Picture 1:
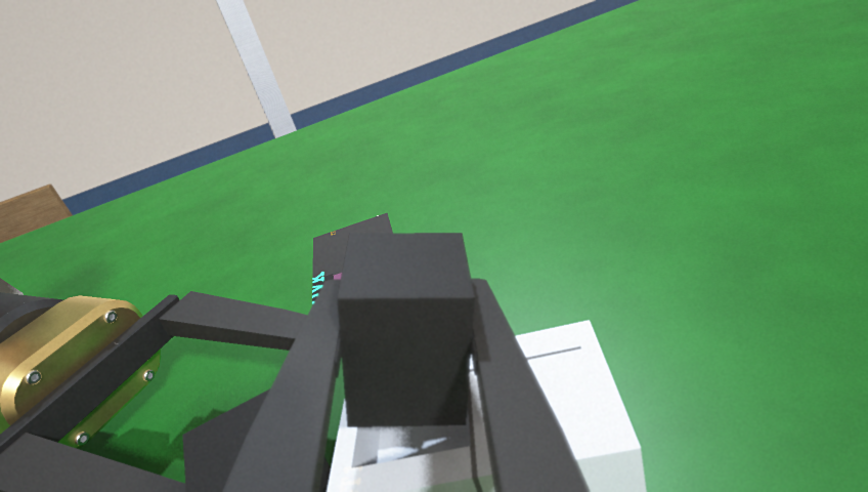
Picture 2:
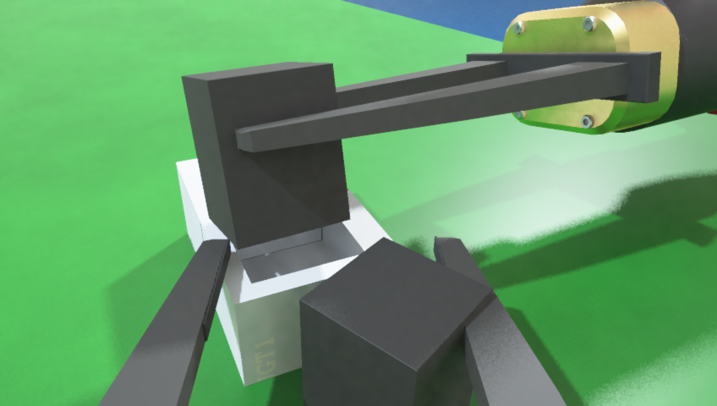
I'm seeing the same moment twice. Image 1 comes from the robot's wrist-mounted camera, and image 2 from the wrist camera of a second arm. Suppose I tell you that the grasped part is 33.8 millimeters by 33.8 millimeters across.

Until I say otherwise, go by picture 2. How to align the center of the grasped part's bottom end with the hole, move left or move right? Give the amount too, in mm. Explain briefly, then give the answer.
Bottom at (276, 219), hole at (290, 234)
Gap along the axis ≈ 6.9 mm
Pushed straight in, it lands at (277, 237)
Its miss has a component of 13.0 px left
Scale that way ≈ 3.24 px/mm
Offset = 13.0 / 3.24 = 4.0 mm
Answer: Right, 4.0 mm

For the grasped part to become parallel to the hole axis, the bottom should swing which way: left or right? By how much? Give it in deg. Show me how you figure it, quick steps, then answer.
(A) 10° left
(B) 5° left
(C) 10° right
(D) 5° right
Bottom at (276, 219)
30 mm back along its center line: (261, 121)
If it were straight, that would be at (271, 129)
The difference has a component of 9.8 px left
At about 3.59 px/mm, that's 9.8 / 3.59 = 2.7 mm
Its tail end leans asin(2.7 / 30) = 5° that way, so its bottom points right
Answer: B

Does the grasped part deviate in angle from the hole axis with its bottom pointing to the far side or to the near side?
Near side

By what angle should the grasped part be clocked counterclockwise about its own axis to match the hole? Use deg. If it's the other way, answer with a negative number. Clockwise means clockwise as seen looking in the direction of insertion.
-3
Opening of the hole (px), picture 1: (411, 410)
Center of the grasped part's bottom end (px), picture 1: (406, 384)
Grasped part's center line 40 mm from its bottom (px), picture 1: (406, 276)
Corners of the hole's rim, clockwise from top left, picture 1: (364, 380), (464, 359), (470, 446), (350, 468)
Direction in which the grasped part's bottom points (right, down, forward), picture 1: [-0.02, 0.87, 0.49]
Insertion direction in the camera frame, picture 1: [0.27, 0.84, 0.48]
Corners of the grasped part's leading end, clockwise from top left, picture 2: (208, 218), (306, 195), (350, 219), (237, 250)
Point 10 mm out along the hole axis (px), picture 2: (289, 208)
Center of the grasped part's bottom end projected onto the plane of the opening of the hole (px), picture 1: (413, 400)

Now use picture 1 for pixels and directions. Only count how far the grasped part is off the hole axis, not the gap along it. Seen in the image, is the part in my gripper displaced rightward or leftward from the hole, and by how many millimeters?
Rightward, 1.5 mm

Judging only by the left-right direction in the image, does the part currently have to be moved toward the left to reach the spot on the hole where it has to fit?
Yes
